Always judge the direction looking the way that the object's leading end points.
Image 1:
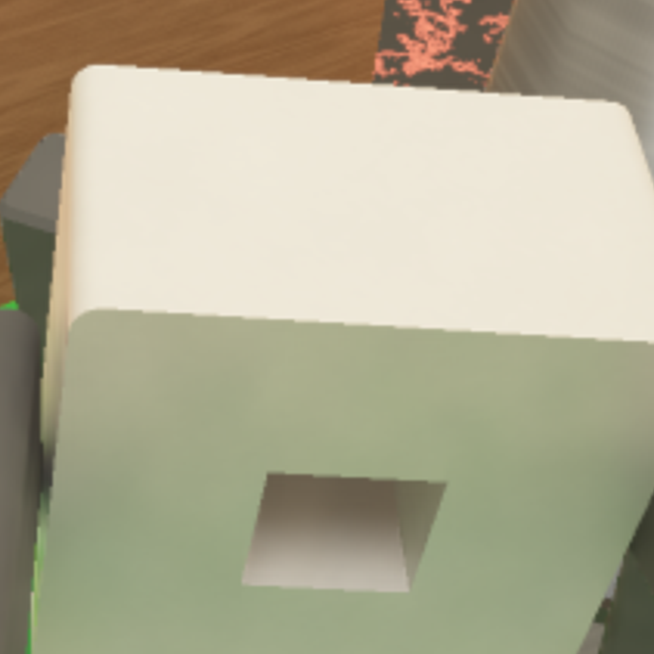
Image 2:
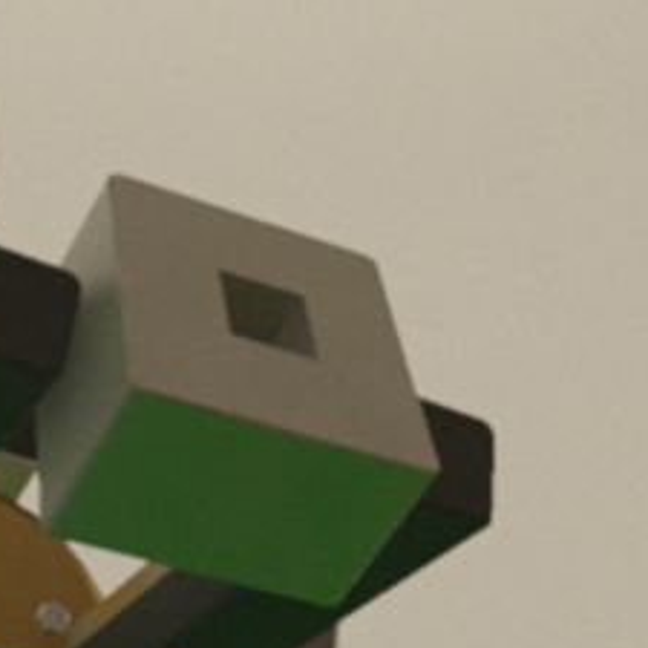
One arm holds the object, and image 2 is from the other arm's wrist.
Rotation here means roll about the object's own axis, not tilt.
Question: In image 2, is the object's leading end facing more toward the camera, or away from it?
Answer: toward
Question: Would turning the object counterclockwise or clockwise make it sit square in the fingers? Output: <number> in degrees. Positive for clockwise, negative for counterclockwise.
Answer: -6
